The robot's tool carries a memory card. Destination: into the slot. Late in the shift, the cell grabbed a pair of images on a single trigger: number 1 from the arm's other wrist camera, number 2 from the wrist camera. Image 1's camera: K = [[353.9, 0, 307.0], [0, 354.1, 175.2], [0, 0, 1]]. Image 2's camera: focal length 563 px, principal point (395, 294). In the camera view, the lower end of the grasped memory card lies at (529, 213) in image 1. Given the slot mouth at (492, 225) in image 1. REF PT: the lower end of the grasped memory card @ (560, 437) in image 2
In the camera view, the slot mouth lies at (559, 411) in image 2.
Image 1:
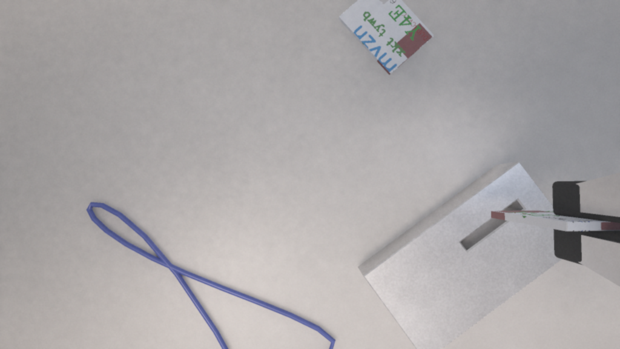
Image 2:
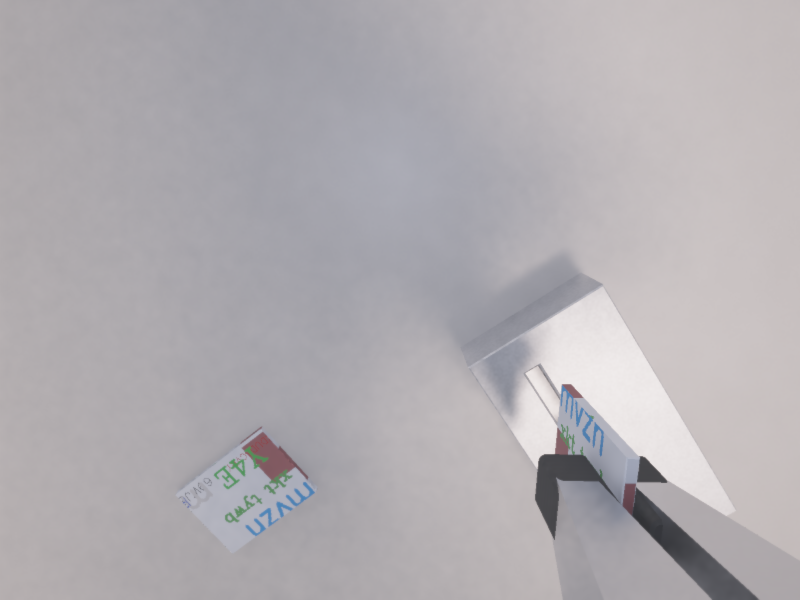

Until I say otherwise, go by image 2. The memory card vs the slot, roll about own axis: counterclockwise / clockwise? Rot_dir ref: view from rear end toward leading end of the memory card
Clockwise

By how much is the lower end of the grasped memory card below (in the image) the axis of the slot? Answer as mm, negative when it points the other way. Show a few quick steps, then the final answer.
Leading end at (560, 437), slot at (559, 411)
Gap along the axis ≈ 18.5 mm
Pushed straight in, it lands at (539, 402)
Its miss has a component of 8.9 px up in the image
Scale that way ≈ 3.85 px/mm
Offset = 8.9 / 3.85 = 2.3 mm
Final answer: -2.3

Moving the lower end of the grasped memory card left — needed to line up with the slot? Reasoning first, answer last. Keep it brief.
Leading end at (560, 437), slot at (559, 411)
Gap along the axis ≈ 18.5 mm
Pushed straight in, it lands at (539, 402)
Its miss has a component of 21.1 px left
Scale that way ≈ 4.1 px/mm
Offset = 21.1 / 4.1 = 5.1 mm
Final answer: No

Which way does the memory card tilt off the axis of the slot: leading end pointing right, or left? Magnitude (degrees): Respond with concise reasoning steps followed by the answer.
Leading end at (560, 437)
10 mm back along its center line: (576, 460)
If it were straight, that would be at (575, 461)
The difference has a component of 1.2 px right
At about 5.17 px/mm, that's 1.2 / 5.17 = 0.2 mm
Its rear end leans asin(0.2 / 10) = 1° that way, so its leading end points left
Final answer: Left, 1 degree
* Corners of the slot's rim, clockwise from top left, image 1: (460, 242), (517, 200), (524, 208), (467, 250)
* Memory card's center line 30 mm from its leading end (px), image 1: (613, 224)
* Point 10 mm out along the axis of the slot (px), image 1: (507, 228)
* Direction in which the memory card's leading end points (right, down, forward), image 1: [0.00, 0.03, 1.00]
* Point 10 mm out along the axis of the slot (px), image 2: (572, 429)
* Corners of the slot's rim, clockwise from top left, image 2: (526, 374), (539, 365), (592, 448), (578, 455)
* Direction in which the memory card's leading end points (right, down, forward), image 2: [-0.02, -0.20, 0.98]
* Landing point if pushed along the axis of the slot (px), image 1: (498, 210)
